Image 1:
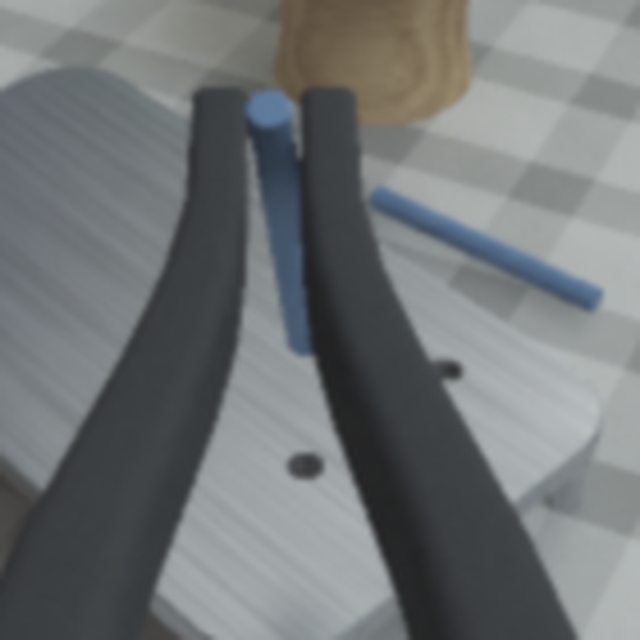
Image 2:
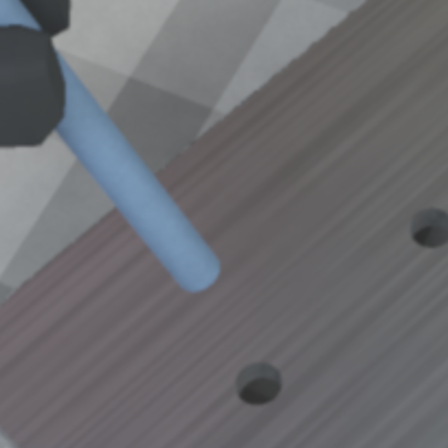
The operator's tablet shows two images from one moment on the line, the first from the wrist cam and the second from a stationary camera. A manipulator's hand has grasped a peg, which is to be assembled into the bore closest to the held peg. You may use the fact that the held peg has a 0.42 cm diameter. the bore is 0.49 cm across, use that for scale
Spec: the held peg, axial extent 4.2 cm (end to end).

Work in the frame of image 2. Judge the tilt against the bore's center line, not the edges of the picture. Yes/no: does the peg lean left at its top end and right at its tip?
yes

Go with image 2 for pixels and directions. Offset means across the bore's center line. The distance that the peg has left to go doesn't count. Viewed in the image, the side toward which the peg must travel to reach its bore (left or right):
Right

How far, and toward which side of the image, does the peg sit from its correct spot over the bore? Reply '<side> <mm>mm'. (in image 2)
left 3.0mm

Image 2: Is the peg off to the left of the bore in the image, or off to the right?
It's off to the left.

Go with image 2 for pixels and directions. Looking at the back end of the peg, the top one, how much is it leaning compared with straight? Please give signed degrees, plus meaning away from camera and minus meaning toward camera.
+9°

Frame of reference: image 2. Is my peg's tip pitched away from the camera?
No.

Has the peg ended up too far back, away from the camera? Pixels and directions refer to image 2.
Yes

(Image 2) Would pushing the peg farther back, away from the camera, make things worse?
Yes

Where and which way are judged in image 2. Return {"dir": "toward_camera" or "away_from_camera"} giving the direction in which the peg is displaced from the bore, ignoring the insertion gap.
{"dir": "away_from_camera"}
